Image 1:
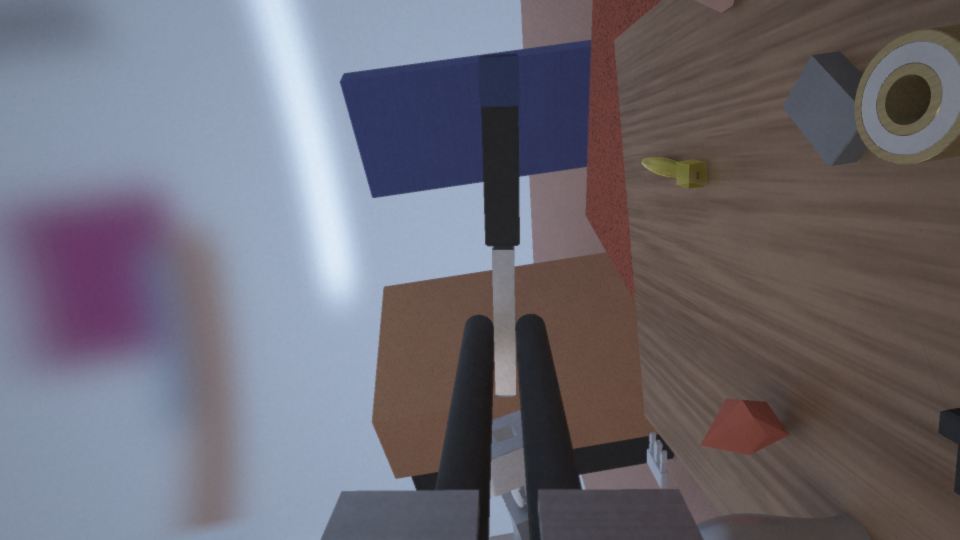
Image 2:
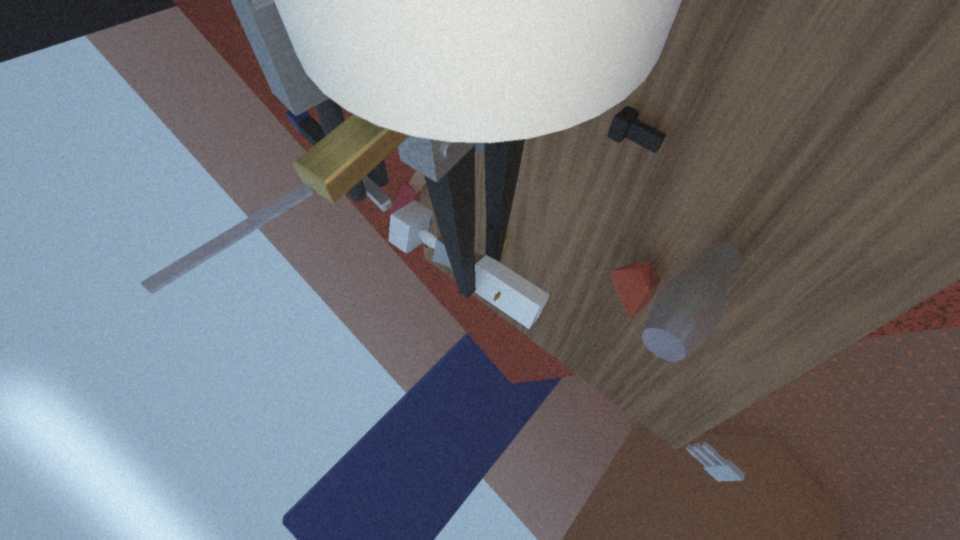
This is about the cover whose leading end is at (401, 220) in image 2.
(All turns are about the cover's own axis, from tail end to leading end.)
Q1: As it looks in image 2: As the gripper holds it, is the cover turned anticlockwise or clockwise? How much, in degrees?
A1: Clockwise, 21°

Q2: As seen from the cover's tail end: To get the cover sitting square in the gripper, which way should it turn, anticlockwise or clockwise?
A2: Anticlockwise

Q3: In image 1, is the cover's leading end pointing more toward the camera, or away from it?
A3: Toward

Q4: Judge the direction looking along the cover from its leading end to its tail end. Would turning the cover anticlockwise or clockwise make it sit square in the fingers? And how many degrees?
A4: Clockwise, 21°
